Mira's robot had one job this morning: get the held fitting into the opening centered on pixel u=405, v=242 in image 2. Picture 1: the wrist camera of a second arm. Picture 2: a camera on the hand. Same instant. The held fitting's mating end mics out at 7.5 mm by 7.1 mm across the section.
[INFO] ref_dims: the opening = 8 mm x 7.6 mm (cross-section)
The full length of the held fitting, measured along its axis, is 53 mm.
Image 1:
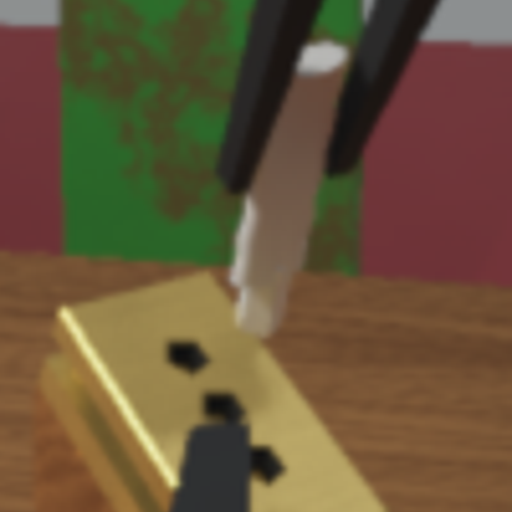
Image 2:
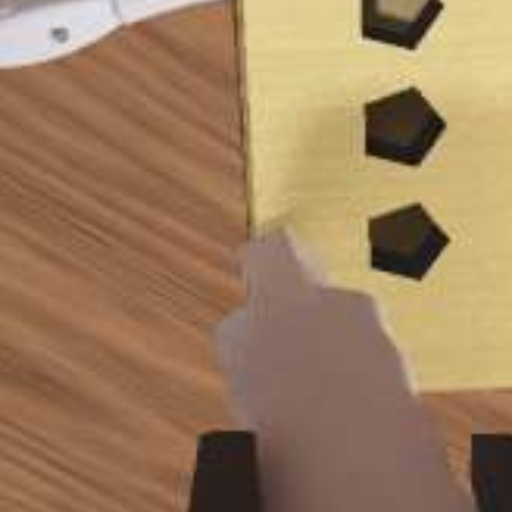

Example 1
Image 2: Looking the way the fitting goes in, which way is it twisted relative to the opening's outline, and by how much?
Counterclockwise, 5.8°

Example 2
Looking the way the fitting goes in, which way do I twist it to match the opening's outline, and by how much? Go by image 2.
Clockwise, 5.8°

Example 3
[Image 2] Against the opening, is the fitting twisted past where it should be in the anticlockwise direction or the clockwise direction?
anticlockwise

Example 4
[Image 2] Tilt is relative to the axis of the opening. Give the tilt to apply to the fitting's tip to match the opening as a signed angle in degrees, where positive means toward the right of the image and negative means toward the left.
+5.2°

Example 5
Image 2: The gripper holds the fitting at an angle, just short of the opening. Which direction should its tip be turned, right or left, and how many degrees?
Right, 5.2 degrees

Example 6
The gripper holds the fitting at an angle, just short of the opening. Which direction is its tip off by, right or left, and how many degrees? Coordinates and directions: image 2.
Left, 5.2 degrees

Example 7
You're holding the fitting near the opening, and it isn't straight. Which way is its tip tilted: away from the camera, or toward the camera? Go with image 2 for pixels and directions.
toward

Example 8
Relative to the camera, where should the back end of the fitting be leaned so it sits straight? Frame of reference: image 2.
Toward the camera

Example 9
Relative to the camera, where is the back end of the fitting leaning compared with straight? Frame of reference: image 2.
Away from the camera

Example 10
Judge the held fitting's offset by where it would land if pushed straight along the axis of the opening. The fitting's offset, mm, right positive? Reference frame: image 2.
-12.1 mm

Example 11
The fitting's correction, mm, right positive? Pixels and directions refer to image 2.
12.1 mm
